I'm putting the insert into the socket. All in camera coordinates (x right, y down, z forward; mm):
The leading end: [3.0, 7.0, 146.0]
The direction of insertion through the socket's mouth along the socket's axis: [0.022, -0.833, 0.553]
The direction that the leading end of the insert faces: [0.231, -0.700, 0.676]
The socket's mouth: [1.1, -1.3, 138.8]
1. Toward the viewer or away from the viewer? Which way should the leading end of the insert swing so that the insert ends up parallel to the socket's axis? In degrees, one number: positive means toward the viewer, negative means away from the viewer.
10
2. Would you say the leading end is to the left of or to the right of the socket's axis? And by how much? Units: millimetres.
right, 1.9 mm
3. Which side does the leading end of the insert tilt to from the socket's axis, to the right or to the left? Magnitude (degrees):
right, 12 degrees
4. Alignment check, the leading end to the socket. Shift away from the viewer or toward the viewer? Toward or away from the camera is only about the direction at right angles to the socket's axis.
toward
